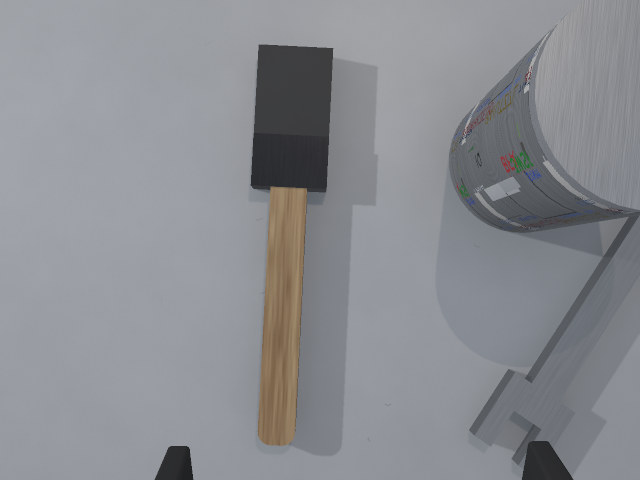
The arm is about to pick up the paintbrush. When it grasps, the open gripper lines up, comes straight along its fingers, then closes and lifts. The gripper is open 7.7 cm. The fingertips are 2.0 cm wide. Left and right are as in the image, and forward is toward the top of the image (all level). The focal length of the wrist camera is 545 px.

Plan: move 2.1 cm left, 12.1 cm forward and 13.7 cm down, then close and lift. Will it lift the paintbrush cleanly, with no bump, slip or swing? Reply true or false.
true

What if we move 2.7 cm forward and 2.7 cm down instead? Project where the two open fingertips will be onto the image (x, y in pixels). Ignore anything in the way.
(215, 347) and (484, 344)
